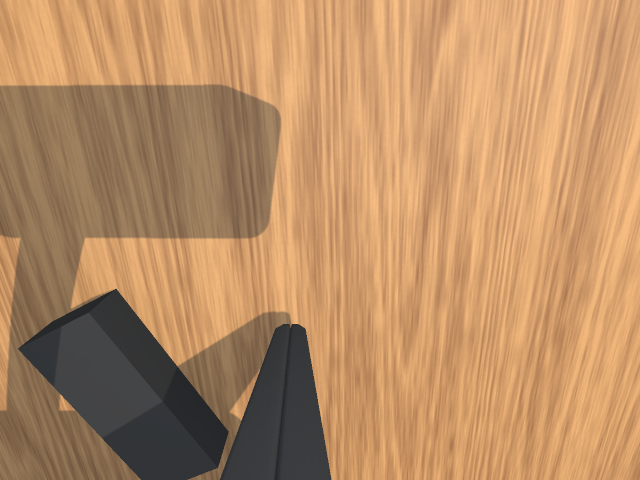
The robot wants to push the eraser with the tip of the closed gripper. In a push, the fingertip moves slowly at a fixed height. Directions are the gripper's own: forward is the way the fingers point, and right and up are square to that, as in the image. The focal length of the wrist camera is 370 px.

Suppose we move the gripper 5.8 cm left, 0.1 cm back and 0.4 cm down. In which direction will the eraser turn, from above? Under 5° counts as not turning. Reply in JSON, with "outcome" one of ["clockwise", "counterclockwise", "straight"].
{"outcome": "counterclockwise"}
